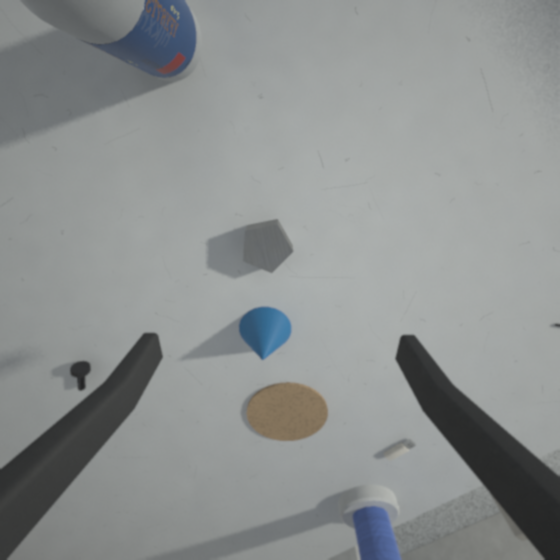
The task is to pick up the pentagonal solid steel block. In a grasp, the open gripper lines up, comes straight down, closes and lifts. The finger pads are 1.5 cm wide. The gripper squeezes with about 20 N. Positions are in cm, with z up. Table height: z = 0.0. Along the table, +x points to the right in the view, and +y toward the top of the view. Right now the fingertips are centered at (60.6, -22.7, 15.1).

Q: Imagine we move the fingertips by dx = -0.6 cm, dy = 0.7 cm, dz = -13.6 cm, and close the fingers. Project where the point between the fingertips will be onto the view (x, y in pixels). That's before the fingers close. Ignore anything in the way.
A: (273, 238)

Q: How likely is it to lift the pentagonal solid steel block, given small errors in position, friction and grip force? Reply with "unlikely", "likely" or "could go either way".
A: likely

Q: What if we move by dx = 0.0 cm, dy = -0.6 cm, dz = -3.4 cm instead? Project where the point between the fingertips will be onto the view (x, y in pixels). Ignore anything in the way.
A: (279, 317)

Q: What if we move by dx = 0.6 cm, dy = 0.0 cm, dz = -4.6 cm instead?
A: (289, 297)

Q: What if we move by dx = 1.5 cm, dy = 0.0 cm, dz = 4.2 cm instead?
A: (323, 430)

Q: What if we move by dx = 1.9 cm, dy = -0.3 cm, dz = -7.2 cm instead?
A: (306, 281)
